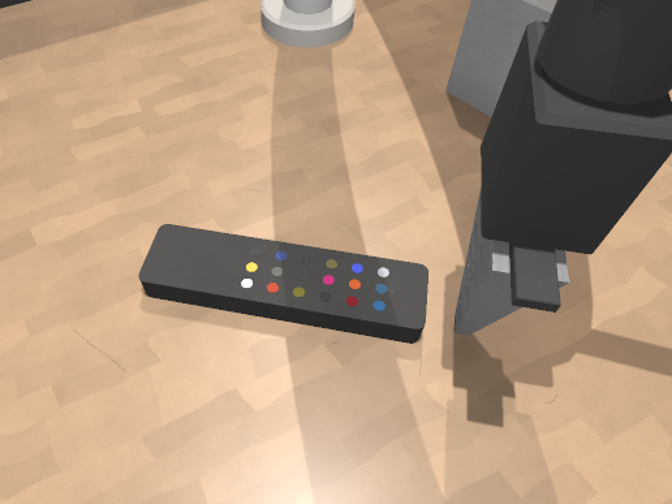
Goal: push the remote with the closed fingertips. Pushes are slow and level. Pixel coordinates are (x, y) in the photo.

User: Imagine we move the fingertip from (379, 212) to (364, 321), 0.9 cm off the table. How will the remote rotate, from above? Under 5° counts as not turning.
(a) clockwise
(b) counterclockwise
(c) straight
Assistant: a
